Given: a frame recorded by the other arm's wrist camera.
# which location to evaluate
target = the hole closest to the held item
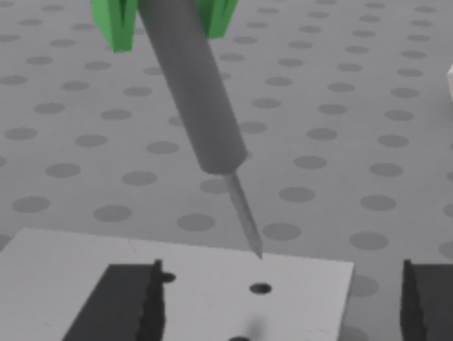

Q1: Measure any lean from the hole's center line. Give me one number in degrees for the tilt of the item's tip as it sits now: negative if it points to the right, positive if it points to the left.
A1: -16°

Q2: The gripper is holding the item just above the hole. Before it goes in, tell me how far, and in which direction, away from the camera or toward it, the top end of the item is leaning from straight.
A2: 15 degrees, toward the camera
